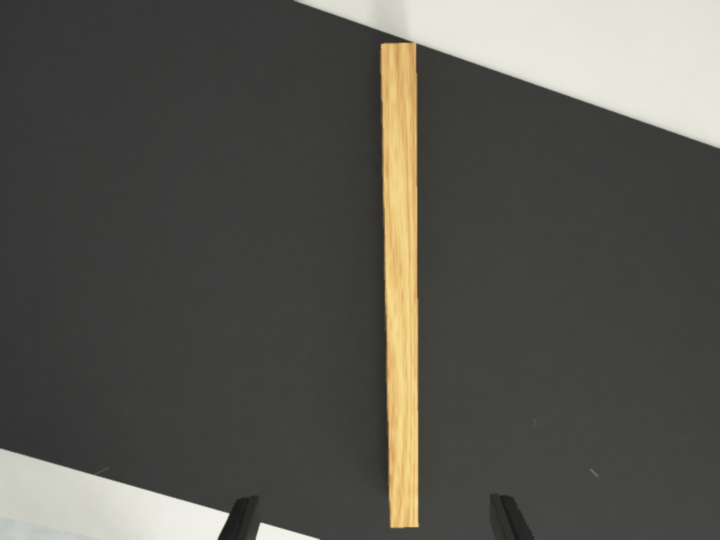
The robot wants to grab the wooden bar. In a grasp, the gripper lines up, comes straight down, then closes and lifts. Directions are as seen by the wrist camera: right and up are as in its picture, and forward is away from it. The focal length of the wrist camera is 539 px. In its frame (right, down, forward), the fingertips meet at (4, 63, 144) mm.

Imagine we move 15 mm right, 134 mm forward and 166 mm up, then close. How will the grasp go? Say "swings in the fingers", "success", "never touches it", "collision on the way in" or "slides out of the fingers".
success

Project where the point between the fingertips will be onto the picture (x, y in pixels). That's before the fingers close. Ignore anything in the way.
(397, 70)

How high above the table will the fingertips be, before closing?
9 mm

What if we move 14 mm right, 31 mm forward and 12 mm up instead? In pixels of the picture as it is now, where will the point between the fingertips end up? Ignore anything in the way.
(413, 426)

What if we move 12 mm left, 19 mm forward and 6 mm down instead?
(331, 499)
